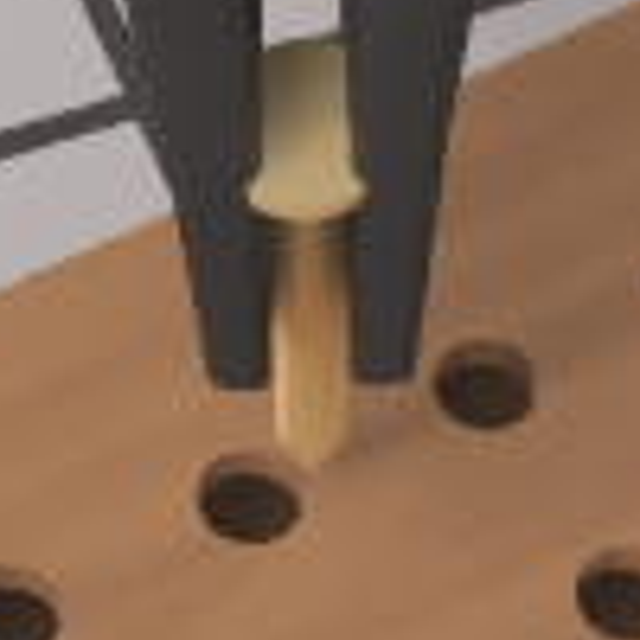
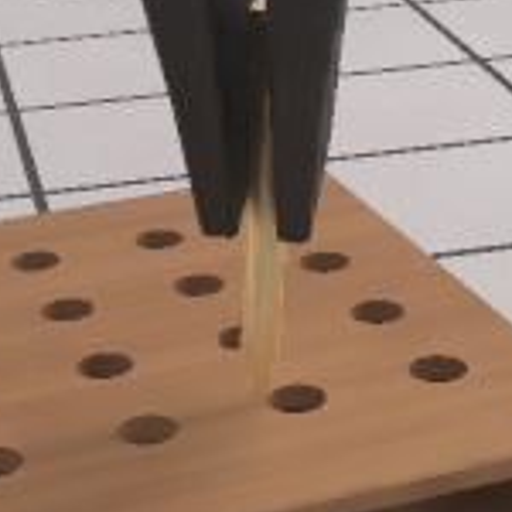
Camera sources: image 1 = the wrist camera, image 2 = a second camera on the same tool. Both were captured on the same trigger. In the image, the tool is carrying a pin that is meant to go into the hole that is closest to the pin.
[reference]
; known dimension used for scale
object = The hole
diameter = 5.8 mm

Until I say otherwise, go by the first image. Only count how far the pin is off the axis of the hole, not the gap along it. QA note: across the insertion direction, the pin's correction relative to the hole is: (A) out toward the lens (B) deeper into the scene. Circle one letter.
A
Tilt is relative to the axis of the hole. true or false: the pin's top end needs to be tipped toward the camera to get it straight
false
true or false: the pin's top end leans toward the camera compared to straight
true
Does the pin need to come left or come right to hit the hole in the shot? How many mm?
Left, 3.2 mm
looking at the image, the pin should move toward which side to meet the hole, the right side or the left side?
the left side
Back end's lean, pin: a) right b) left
b
